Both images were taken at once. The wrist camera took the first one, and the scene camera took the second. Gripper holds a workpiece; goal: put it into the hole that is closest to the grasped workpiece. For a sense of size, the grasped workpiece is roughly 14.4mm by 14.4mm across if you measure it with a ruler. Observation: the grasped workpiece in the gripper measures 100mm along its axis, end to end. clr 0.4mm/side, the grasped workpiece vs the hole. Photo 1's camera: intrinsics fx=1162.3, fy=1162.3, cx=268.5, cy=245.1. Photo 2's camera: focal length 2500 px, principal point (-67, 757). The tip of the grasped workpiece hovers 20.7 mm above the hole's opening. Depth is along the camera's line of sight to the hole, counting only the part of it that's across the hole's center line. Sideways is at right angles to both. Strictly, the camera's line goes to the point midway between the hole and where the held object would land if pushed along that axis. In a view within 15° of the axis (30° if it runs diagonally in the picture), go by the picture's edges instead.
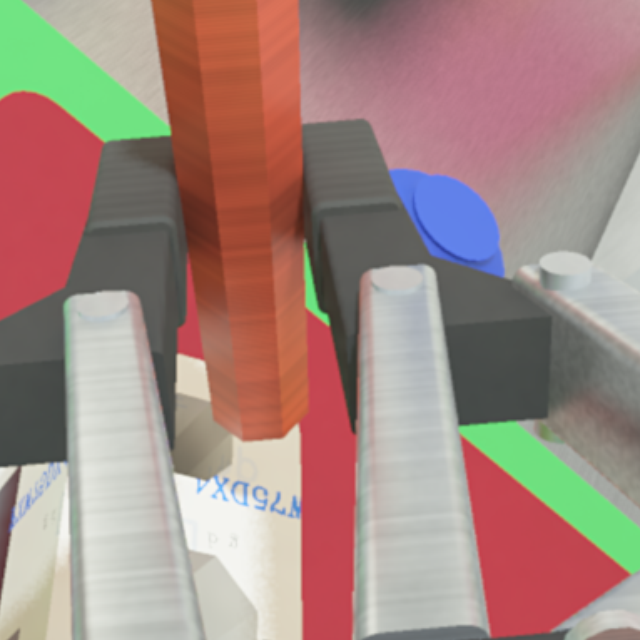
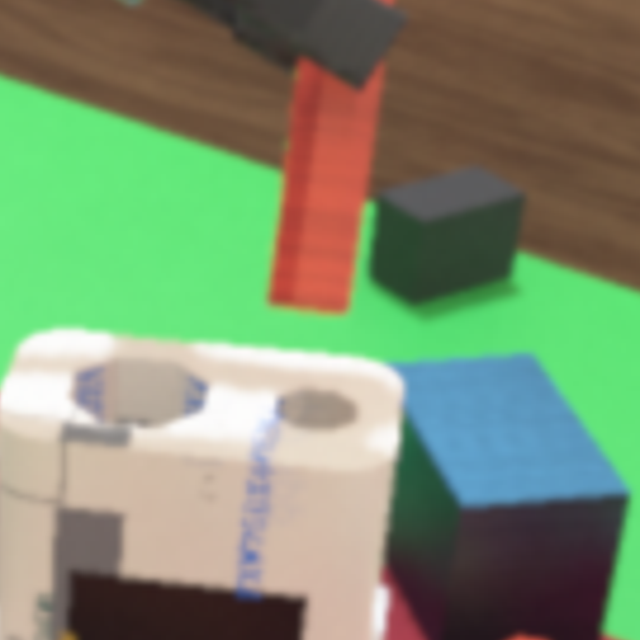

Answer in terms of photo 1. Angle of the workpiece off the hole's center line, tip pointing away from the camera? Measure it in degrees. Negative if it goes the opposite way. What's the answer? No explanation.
+18.9
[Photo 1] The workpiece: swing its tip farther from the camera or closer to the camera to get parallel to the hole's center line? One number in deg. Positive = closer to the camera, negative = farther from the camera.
+18.9
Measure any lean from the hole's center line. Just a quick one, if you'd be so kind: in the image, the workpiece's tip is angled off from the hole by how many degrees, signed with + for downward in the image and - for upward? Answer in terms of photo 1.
+24.6°
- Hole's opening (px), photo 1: (192, 436)
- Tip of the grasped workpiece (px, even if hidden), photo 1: (259, 401)
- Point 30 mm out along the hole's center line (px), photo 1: (278, 350)
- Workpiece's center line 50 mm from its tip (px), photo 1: (240, 181)
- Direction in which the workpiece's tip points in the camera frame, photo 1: [0.04, 0.63, 0.78]
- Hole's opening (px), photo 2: (315, 409)
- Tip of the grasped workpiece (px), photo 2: (306, 310)
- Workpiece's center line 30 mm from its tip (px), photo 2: (330, 139)
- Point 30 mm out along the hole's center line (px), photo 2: (332, 260)
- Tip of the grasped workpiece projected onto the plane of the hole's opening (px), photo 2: (296, 412)
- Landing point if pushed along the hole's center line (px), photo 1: (201, 457)
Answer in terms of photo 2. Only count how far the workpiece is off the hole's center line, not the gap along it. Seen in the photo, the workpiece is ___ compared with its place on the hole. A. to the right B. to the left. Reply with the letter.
B
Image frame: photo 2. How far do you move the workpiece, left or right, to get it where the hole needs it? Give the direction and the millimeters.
3.5 mm right
